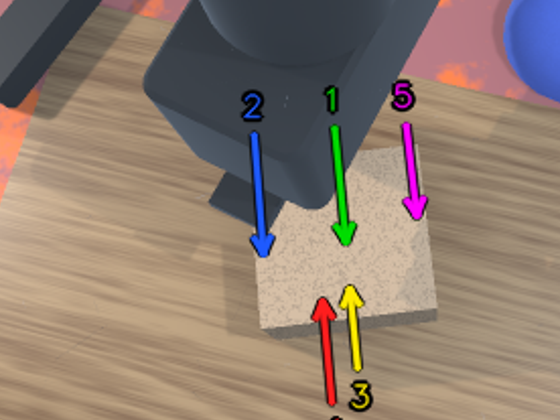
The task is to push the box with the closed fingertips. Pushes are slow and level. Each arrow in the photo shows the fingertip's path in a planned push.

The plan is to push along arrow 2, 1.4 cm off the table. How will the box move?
It slides, and turns counterclockwise by about 40° (seen from above).
